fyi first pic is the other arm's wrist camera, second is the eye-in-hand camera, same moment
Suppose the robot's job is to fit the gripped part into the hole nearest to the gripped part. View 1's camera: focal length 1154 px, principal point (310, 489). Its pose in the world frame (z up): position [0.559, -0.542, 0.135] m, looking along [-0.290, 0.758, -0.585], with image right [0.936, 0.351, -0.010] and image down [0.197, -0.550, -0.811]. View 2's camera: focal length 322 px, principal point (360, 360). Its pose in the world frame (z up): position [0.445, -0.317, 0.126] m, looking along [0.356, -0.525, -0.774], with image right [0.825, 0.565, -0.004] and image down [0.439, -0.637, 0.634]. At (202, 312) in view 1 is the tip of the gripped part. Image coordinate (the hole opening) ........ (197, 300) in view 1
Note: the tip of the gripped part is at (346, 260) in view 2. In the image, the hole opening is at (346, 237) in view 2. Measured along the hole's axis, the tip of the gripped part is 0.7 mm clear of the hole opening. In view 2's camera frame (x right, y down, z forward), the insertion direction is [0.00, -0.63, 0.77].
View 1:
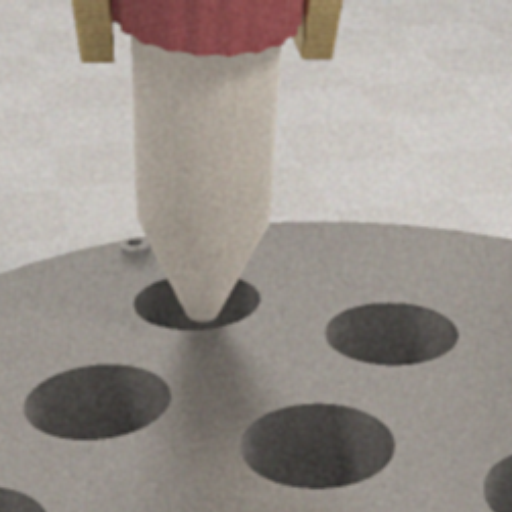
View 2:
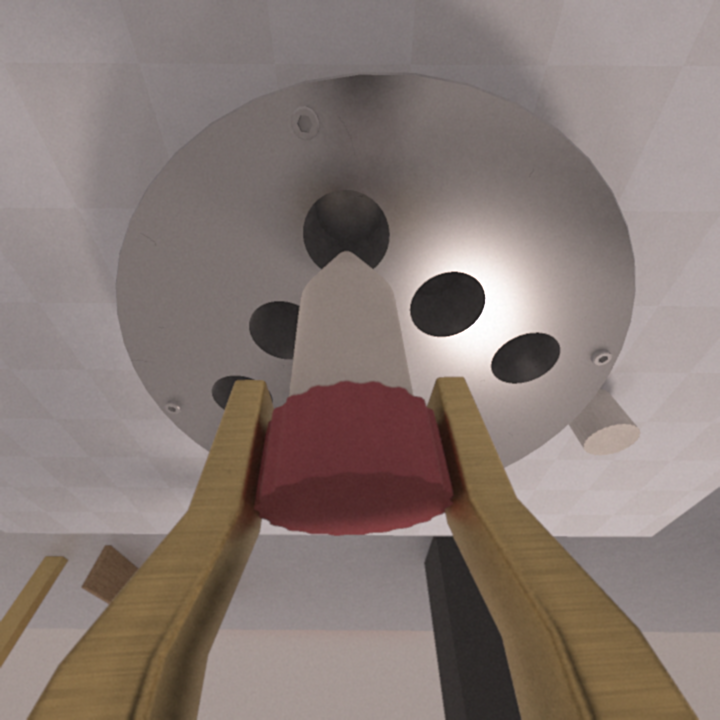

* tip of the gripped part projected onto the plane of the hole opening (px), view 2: (346, 259)
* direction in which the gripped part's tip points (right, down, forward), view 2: [-0.05, -0.75, 0.66]
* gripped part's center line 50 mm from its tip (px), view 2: (351, 389)
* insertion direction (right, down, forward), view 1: [0.01, 0.81, 0.58]

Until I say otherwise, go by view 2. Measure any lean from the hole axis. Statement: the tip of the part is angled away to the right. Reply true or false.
false

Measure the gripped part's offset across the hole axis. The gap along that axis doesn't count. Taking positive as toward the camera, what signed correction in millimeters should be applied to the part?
+7 mm

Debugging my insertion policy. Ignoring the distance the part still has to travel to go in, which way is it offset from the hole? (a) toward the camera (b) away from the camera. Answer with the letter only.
b
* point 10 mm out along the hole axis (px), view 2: (345, 249)
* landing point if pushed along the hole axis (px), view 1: (202, 315)

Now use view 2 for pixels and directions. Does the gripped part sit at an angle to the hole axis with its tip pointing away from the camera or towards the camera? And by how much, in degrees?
towards, 8.9°
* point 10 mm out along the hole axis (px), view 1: (193, 255)
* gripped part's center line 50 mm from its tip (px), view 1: (205, 73)

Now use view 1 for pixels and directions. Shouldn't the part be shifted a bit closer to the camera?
No

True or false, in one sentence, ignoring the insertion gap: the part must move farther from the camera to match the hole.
True, it must move farther from the camera.

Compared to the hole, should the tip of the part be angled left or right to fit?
Right.
